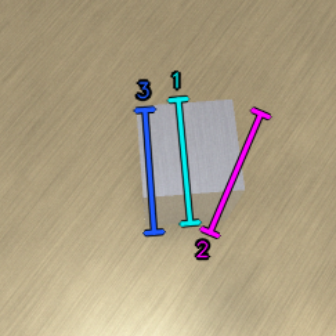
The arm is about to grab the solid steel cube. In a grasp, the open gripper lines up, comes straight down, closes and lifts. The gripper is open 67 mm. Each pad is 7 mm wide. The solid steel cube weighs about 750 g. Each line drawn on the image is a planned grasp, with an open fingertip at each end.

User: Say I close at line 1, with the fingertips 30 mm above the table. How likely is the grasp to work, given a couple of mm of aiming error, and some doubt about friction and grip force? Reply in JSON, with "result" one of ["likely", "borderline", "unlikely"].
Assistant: {"result": "likely"}
